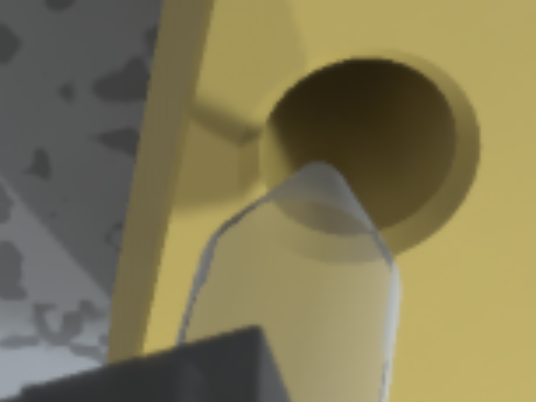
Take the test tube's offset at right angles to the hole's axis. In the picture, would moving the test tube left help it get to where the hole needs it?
No

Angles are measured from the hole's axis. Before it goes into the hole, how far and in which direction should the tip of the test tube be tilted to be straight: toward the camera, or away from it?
2° toward the camera

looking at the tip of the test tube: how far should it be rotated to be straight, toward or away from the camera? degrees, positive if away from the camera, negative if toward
-2°

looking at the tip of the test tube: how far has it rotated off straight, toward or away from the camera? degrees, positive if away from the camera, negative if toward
+2°

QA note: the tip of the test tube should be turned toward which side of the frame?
Left
